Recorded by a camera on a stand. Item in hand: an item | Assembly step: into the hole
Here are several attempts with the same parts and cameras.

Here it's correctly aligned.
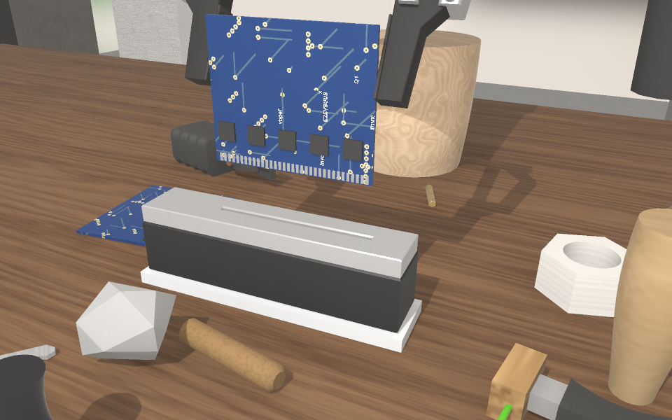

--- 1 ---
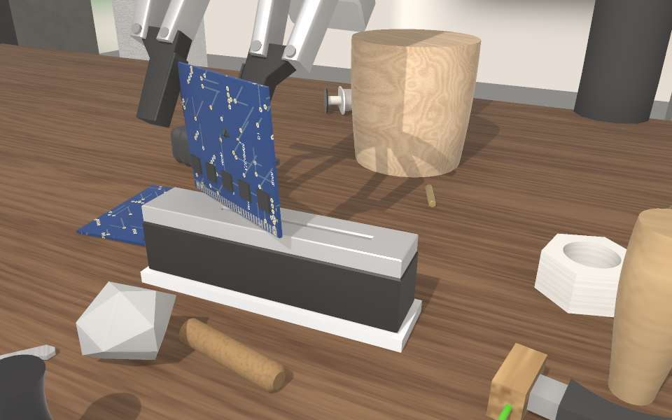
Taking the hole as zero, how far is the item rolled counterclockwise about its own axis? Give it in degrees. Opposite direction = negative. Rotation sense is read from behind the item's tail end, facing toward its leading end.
-27
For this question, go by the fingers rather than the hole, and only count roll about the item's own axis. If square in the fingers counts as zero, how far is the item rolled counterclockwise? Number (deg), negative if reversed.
-27
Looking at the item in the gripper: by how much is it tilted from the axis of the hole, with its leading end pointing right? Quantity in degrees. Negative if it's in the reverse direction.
3

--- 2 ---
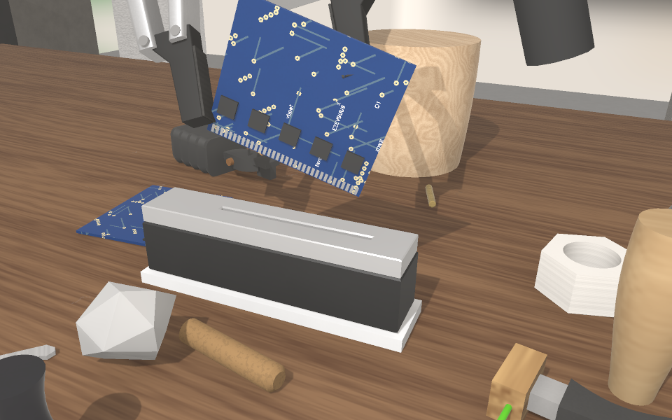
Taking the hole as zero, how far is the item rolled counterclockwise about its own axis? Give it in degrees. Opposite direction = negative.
9
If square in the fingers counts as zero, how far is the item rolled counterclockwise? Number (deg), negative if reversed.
-9
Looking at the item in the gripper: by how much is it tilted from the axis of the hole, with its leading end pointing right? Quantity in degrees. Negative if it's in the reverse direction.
-18
